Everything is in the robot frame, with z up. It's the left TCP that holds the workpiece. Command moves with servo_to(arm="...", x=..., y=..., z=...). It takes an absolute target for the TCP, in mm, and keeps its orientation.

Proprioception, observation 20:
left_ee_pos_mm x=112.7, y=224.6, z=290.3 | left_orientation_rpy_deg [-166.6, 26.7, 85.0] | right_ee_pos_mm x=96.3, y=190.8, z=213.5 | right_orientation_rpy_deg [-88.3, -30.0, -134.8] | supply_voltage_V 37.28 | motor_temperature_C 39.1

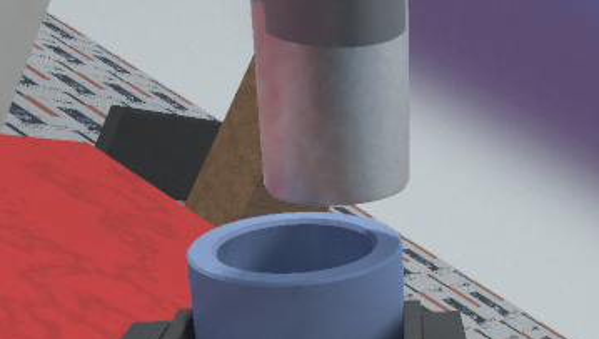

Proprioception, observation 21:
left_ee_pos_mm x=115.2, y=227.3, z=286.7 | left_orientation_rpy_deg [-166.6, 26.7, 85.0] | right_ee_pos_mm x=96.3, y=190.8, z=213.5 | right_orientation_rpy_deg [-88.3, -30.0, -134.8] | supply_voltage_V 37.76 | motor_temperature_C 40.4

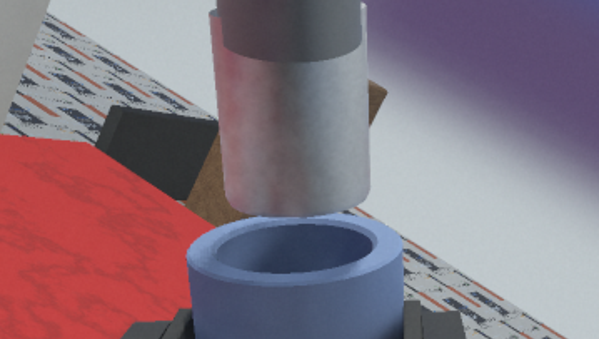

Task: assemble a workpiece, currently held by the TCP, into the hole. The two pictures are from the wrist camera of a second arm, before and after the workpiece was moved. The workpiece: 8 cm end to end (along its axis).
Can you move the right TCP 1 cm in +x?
servo_to(arm="right", x=106.3, y=190.8, z=213.5)
